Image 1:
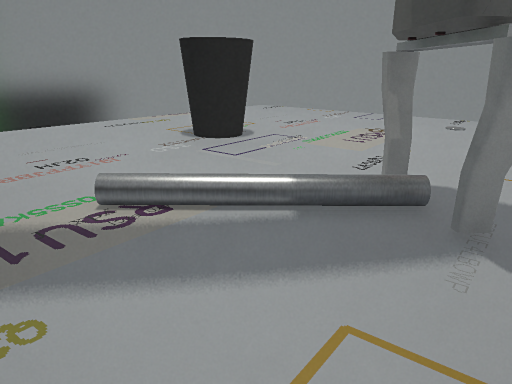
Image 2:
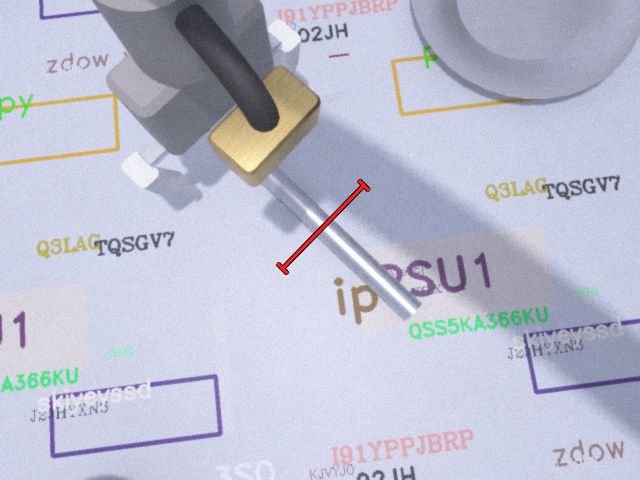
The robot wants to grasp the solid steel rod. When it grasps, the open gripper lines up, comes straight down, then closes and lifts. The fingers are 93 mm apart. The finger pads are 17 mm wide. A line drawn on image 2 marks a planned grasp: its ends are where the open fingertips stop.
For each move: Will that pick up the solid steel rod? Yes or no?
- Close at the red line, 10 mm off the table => Yes
